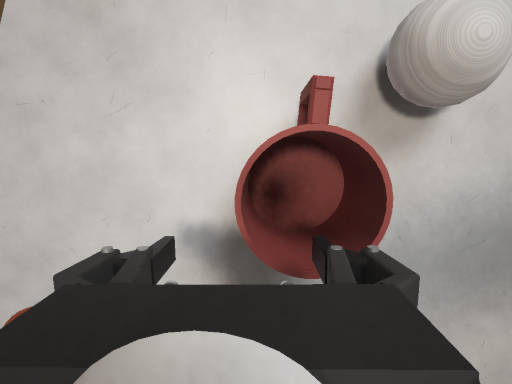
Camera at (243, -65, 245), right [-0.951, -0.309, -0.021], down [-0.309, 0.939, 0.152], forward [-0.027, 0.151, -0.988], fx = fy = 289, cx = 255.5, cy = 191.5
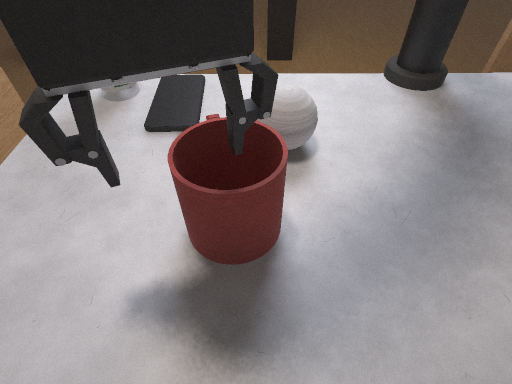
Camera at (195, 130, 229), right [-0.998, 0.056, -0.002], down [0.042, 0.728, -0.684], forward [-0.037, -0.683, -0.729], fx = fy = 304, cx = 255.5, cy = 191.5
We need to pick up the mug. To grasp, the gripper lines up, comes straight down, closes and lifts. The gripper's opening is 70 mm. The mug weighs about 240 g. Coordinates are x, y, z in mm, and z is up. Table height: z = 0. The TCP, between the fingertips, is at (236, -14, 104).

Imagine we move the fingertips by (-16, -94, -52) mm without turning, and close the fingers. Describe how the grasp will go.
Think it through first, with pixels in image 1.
Open fingertips: (262, 94) and (371, 93)
Their height above the table: 51 mm
Way in: clear.
The fingers overlap it by 25 mm from their tips.
Width at the pads: 12 mm
Once gripped, the pads press on it head-on.
Weight: about 240 g
Center of mass: (301, 182), 60 mm horizontally from the middle of where it's gripped
The pads can hold that.
Answer: It's held firmly, and lifts cleanly.
